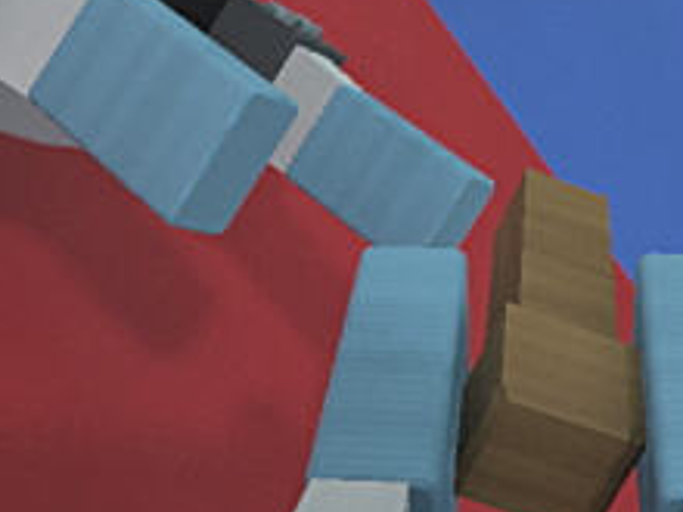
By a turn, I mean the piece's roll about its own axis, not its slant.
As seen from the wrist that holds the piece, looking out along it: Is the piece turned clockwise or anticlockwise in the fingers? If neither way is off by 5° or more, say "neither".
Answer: Clockwise
